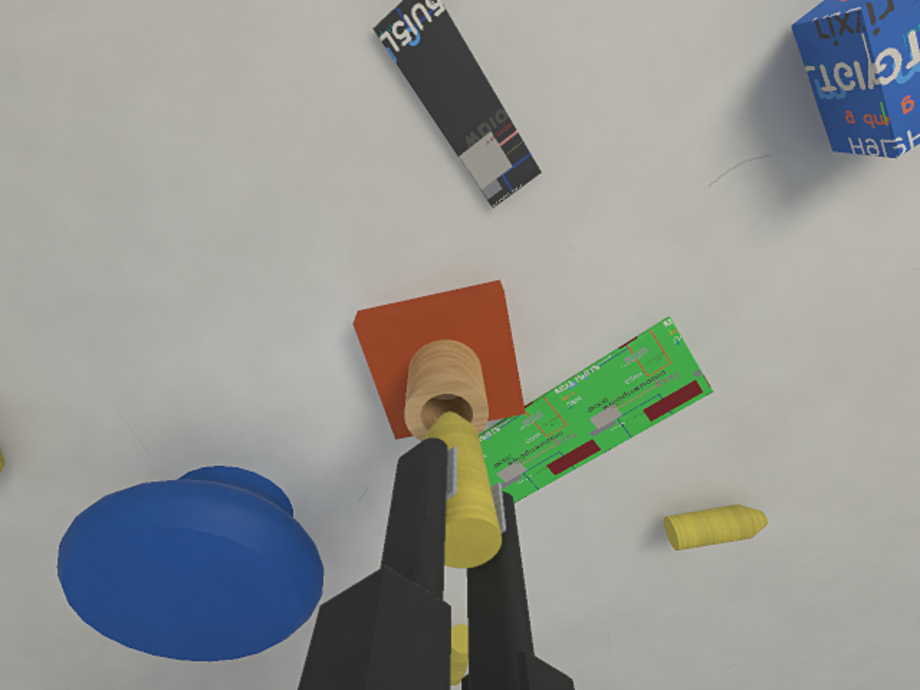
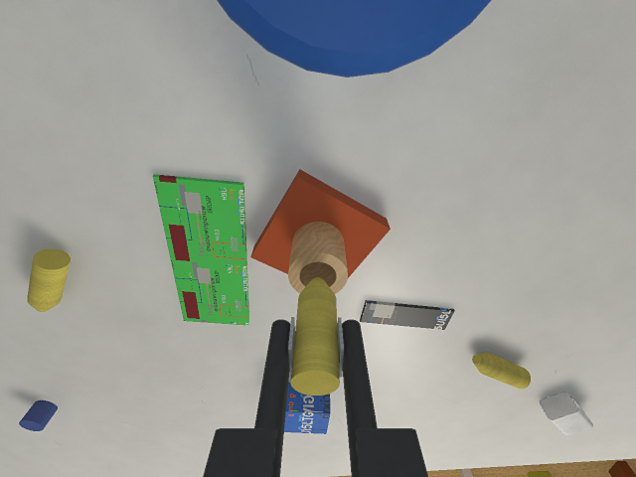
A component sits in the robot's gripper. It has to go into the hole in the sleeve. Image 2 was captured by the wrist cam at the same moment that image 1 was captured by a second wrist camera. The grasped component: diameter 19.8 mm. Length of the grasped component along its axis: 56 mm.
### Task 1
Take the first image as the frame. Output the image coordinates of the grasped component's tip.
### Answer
(449, 421)
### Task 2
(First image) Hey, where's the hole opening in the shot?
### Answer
(446, 415)
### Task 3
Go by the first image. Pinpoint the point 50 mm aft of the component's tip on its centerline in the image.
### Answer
(463, 525)
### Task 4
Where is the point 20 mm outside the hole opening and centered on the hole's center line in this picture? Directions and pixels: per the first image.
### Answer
(448, 450)
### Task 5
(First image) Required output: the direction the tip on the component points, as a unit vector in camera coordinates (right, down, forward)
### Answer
[-0.10, -0.44, 0.89]
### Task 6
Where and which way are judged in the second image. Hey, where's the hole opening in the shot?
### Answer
(317, 276)
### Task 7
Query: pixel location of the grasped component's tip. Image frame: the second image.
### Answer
(317, 283)
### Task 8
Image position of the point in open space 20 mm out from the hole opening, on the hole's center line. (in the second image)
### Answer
(317, 302)
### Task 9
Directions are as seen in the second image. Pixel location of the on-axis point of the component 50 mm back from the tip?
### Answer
(315, 368)
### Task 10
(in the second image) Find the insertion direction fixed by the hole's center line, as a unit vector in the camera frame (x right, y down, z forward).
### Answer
[0.01, -0.55, 0.83]
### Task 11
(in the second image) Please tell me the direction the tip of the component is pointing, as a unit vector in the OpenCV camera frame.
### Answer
[0.02, -0.60, 0.80]
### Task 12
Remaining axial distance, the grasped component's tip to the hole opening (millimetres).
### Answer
4.4 mm
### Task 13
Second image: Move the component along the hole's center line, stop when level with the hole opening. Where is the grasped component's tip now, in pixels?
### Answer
(317, 278)
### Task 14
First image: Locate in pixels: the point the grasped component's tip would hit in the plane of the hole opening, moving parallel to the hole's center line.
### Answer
(448, 414)
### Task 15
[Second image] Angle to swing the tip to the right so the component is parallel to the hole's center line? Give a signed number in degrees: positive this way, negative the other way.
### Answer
-1
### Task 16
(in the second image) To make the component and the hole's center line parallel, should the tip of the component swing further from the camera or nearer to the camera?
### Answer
further
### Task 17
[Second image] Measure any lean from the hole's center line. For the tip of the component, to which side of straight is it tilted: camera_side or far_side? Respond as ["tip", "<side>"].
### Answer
["tip", "camera_side"]
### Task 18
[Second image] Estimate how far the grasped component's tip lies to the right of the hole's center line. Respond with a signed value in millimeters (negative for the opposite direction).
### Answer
-0.1
